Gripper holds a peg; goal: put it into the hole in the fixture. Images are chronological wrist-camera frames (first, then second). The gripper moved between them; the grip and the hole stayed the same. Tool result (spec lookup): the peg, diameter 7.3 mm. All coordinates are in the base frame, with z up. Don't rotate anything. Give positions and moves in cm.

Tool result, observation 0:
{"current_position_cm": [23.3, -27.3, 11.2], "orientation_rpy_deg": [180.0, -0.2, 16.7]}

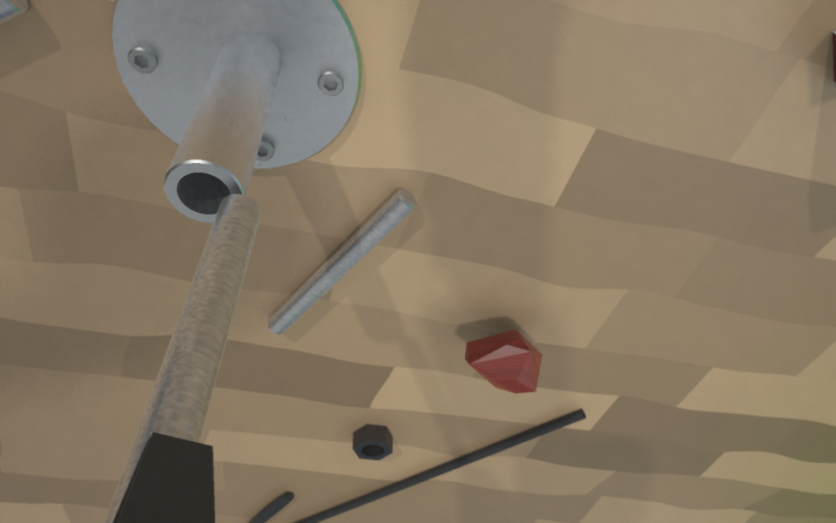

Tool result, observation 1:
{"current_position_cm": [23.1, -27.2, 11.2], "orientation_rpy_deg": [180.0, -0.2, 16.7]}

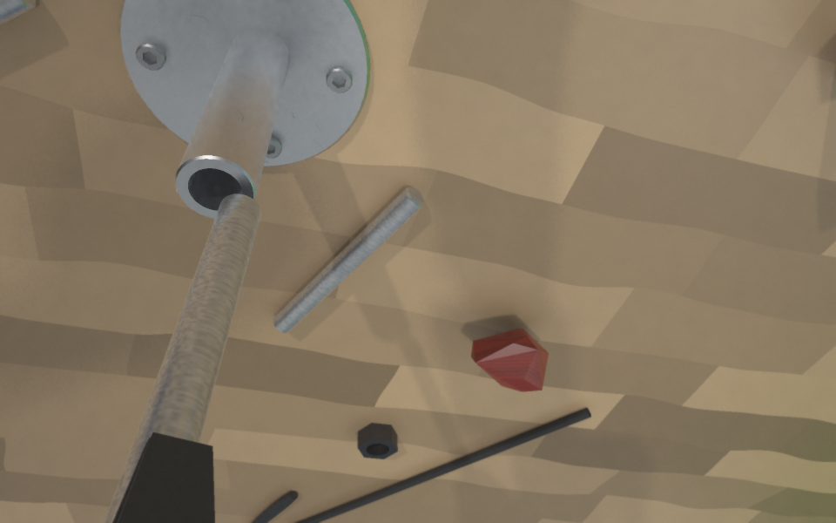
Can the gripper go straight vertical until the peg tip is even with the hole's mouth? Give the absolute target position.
[23.1, -27.2, 11.0]
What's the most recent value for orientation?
[180.0, -0.2, 16.7]
